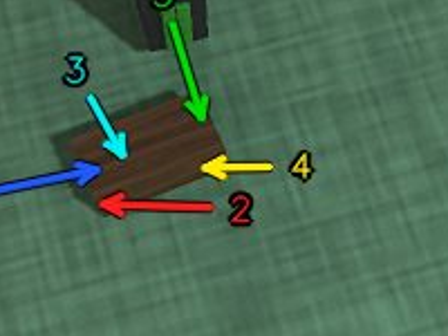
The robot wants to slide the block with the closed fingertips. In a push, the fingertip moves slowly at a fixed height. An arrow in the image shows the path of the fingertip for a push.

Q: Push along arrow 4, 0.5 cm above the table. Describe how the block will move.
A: It slides along with almost no turn.
